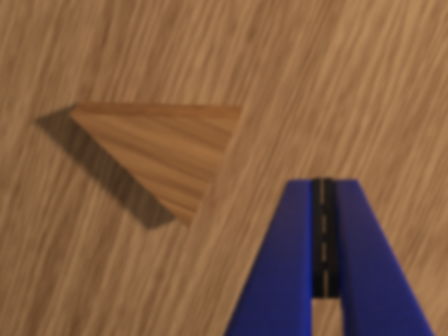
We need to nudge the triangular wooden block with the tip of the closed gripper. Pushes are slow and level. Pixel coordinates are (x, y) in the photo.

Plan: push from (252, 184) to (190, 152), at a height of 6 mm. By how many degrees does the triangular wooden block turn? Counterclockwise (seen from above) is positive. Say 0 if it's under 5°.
0
